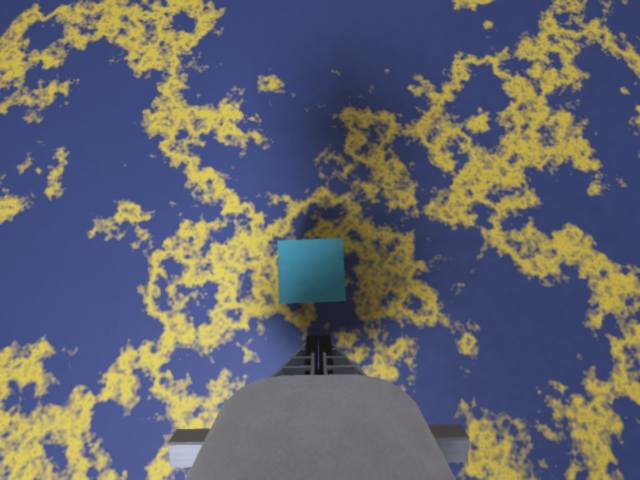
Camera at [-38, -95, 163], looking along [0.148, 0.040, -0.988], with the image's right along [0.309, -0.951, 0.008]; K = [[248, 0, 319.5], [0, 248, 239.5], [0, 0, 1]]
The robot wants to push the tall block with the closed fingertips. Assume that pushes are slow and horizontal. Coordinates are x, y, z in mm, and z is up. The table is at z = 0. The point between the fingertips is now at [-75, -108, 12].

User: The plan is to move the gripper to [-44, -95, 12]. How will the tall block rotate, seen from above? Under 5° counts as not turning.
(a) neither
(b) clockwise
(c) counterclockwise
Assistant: a

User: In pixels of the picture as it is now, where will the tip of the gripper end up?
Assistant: [313, 288]
